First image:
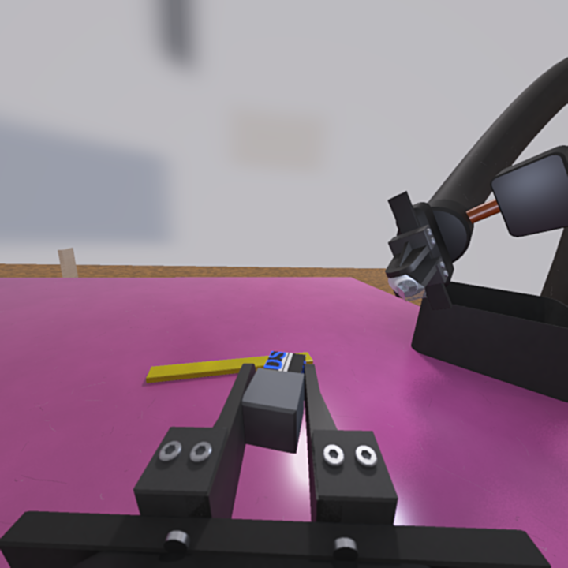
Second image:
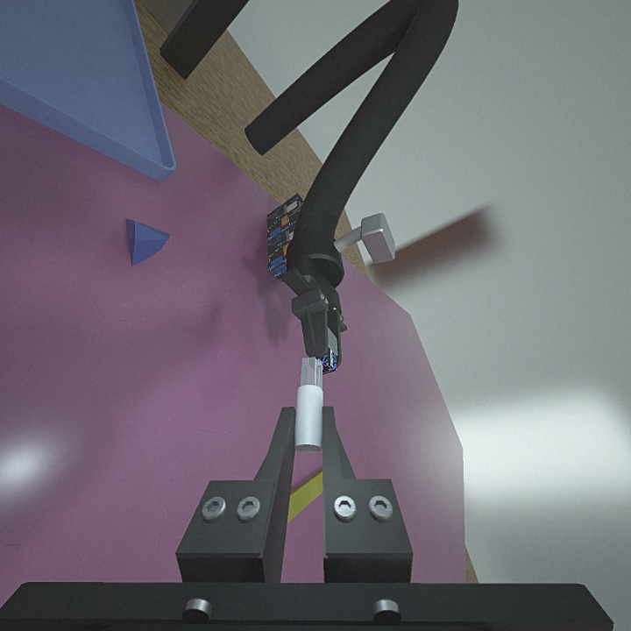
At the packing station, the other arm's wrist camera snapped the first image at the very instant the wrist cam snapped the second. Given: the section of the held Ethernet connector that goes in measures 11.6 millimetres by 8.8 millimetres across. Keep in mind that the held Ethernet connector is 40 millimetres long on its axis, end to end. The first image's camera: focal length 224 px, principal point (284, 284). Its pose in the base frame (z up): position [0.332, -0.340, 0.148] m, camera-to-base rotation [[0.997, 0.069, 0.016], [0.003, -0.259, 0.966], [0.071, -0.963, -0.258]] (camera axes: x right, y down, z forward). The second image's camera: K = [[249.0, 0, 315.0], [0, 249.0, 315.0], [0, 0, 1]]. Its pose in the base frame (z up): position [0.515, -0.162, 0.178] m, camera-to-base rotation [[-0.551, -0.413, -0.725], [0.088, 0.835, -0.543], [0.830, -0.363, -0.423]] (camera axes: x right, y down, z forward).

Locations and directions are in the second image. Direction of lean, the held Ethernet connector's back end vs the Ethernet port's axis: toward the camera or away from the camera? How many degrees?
1.9° away

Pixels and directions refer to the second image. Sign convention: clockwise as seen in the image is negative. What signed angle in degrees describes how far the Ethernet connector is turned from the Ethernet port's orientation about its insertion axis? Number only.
-17.1

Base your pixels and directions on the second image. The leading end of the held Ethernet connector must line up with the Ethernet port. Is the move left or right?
Right

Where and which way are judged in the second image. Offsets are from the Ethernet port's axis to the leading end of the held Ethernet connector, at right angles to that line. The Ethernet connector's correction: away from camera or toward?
Away from the camera.

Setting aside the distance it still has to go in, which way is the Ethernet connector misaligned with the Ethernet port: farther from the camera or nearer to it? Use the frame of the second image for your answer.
Nearer

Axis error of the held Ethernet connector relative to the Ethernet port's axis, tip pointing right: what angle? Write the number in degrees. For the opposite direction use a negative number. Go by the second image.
0.8
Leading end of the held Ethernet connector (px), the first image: (415, 294)
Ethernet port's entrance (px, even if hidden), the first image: (288, 366)
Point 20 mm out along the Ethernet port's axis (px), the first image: (295, 346)
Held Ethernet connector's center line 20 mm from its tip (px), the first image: (404, 286)
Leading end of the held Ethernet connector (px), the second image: (311, 363)
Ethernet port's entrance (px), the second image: (323, 368)
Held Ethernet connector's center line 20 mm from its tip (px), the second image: (309, 401)
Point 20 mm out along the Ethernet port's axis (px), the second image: (323, 390)
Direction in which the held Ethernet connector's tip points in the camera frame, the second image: [0.02, -0.74, 0.67]
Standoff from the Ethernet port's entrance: 44 mm
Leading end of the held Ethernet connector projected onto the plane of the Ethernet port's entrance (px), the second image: (312, 304)
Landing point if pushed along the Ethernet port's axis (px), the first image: (449, 327)

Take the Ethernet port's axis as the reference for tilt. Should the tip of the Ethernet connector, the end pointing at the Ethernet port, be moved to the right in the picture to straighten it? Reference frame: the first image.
No

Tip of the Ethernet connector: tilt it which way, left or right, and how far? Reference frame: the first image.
1.7° to the left
